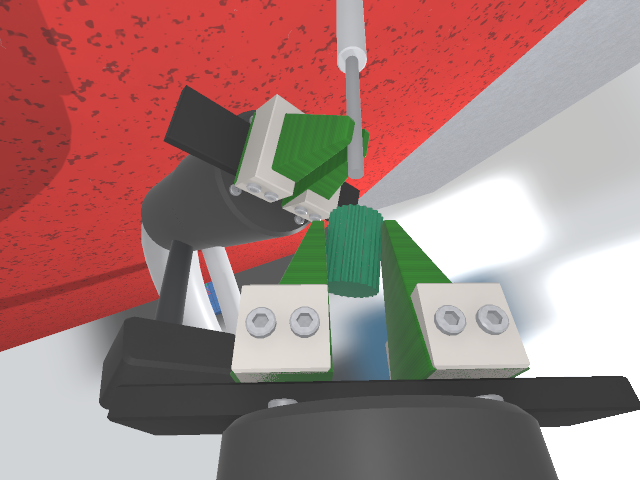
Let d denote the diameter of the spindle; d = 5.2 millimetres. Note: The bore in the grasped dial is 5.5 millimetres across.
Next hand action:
Tilt the grasped dial's tail end 7° right and 3° toward the camera, pivoting on its leading end. Shift the grasped dial 1 mm toward the camera. Then slide it straight on.

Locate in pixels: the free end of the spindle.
(356, 174)

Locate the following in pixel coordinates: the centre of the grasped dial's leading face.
(356, 217)

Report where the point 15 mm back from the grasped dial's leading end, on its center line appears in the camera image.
(351, 263)

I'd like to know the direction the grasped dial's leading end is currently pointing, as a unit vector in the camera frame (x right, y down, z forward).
[0.13, -0.91, 0.40]

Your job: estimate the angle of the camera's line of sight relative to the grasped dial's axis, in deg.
62

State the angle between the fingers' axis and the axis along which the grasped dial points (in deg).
15

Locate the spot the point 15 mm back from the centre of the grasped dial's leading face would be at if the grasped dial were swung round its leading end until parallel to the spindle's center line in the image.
(357, 262)
